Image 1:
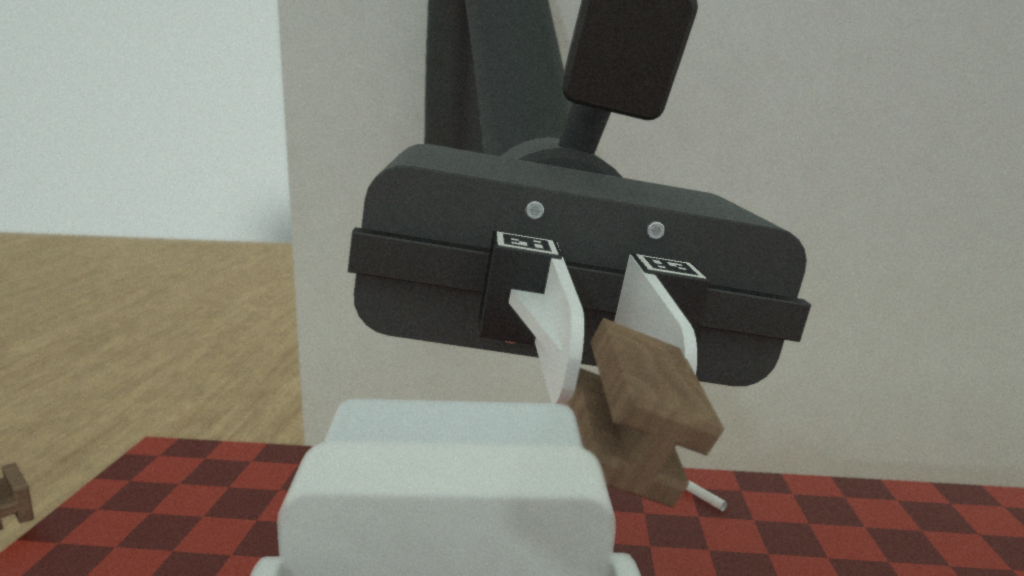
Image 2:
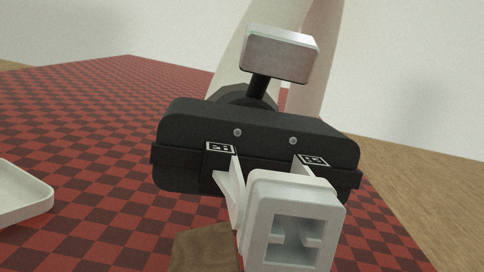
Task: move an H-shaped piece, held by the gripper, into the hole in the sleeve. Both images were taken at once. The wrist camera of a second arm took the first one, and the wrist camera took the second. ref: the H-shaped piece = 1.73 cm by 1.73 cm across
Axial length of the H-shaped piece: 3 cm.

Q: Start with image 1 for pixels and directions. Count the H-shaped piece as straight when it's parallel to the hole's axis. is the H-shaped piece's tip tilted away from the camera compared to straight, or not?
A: yes

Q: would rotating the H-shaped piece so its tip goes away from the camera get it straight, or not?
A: no

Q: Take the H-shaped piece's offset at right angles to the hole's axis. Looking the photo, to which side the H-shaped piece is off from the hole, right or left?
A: Right

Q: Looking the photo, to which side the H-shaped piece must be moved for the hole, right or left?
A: Left

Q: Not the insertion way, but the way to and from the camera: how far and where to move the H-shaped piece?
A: 6.1 mm closer to the camera

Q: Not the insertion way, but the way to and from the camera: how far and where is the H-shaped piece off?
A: 6.1 mm too far from the camera
